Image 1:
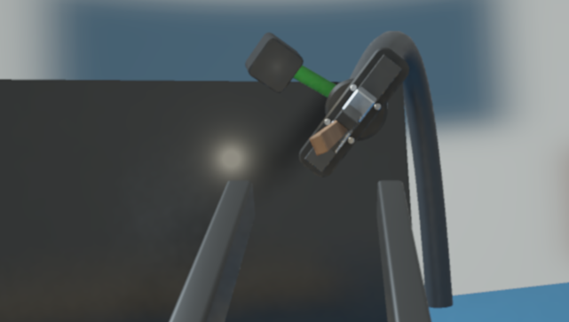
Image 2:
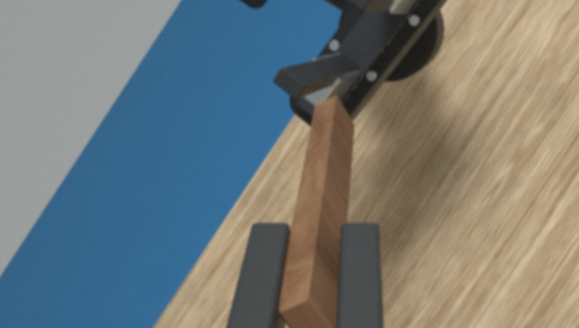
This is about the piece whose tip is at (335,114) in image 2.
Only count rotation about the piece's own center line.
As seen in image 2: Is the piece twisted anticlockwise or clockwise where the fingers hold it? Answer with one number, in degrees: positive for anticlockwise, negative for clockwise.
29
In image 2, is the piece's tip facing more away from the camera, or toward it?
Away
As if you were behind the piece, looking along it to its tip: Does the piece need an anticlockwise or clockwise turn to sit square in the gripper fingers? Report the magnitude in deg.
Clockwise, 29°
